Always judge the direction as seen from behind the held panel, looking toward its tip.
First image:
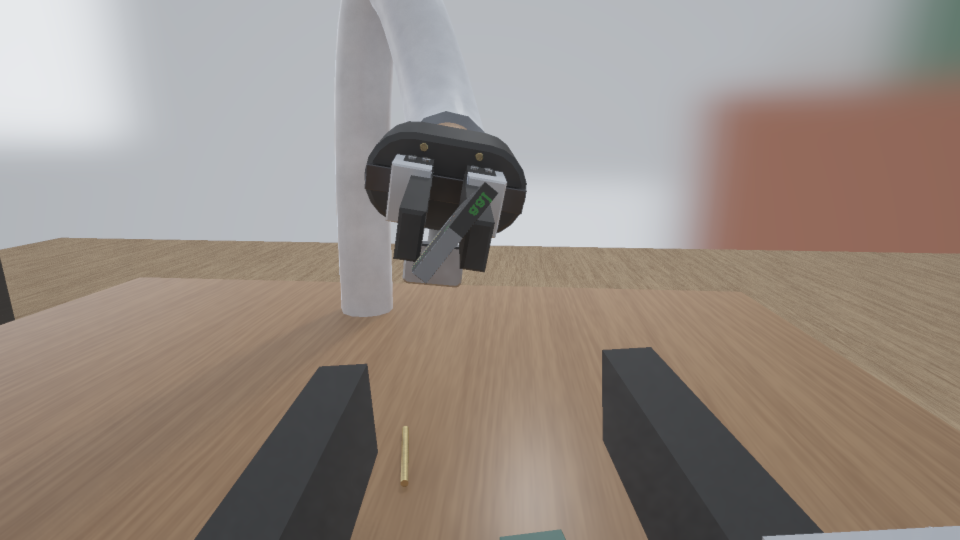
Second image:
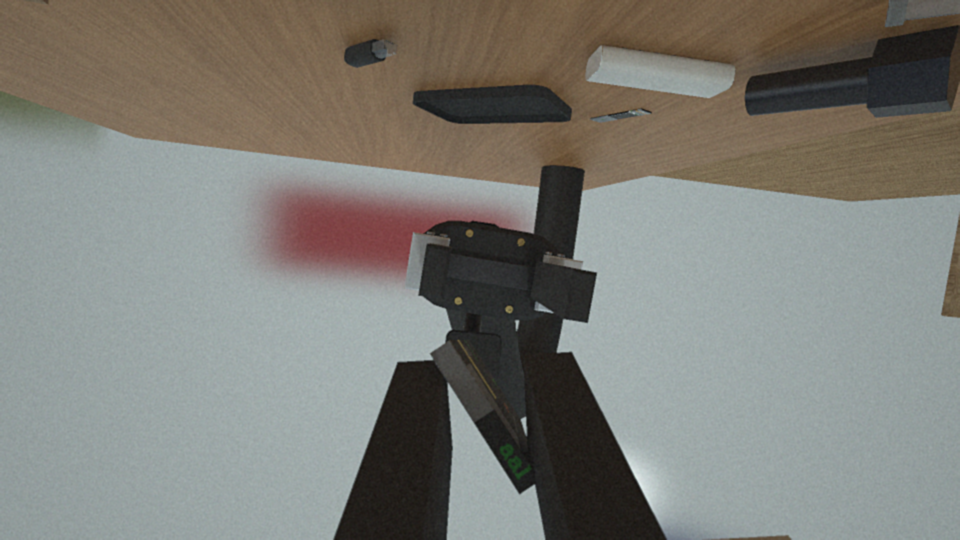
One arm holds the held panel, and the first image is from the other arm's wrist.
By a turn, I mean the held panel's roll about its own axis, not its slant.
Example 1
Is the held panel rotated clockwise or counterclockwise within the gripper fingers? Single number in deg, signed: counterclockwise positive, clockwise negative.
30
